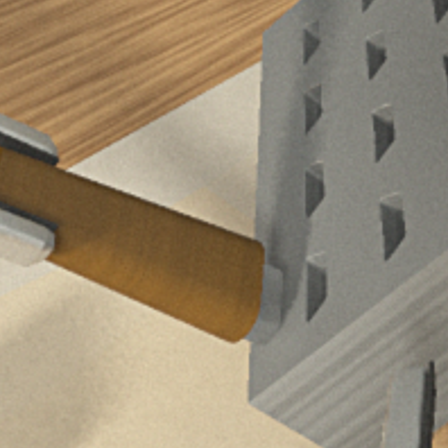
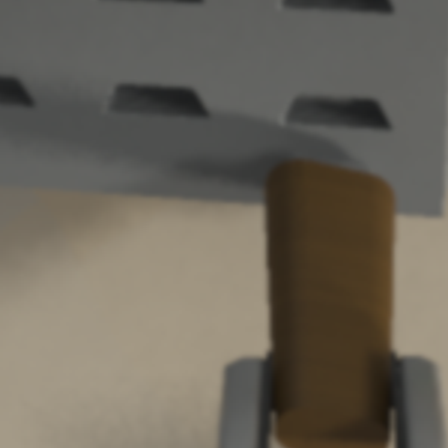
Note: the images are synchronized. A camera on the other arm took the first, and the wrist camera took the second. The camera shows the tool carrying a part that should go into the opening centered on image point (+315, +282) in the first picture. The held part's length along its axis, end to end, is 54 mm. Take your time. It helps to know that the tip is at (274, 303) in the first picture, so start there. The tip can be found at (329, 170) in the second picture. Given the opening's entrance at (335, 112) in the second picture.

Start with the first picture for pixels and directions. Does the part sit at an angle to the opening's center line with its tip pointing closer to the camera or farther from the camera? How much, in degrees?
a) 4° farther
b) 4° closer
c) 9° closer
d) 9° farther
a
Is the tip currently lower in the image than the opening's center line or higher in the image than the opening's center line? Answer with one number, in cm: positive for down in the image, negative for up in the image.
0.7
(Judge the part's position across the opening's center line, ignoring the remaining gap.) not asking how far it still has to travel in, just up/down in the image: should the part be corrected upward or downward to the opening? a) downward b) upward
b
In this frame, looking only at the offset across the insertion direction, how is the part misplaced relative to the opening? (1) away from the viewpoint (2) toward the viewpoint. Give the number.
1
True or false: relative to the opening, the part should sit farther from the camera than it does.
False
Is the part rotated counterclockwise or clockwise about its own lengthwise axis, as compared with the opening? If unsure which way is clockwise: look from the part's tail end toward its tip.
Clockwise
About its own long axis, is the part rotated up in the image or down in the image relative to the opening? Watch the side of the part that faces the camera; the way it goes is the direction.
Down
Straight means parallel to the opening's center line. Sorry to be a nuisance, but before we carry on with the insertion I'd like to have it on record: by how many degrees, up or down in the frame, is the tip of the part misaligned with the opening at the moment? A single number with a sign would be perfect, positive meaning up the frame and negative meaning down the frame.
+9°
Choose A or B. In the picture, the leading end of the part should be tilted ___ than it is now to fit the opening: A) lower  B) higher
A
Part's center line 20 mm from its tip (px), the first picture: (177, 264)
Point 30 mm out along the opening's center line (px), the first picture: (180, 190)
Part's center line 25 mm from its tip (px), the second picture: (330, 276)
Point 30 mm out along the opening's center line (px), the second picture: (302, 217)
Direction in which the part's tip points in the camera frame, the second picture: [0.01, -0.53, 0.85]
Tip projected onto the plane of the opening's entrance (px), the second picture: (330, 165)
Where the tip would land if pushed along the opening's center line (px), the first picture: (280, 307)
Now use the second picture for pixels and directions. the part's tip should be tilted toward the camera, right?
no
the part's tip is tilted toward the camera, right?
yes
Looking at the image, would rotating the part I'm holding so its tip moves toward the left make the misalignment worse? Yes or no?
Yes
